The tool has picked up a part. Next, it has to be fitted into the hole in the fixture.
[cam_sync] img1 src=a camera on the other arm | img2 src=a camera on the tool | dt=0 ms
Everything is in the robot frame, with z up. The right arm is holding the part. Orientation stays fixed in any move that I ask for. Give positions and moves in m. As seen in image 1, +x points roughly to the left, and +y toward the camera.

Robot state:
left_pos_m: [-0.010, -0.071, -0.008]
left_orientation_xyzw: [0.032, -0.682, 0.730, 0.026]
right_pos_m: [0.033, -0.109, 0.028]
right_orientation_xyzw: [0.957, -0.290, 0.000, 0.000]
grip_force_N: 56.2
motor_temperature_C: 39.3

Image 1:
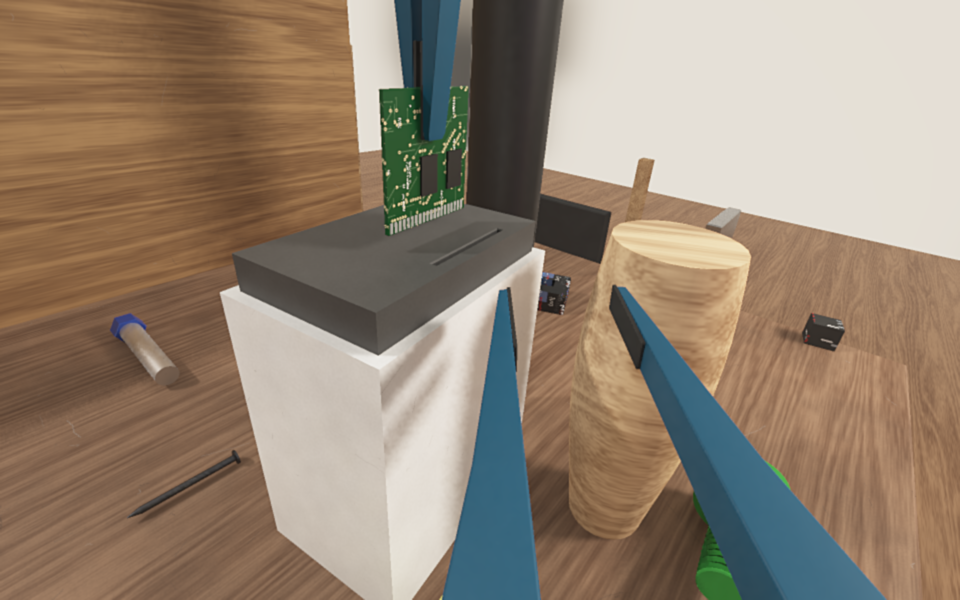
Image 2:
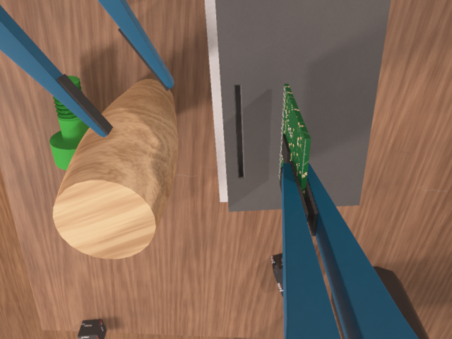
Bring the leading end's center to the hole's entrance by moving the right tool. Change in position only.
[-0.015, 0.007, -0.006]
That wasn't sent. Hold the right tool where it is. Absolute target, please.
[0.033, -0.109, 0.028]
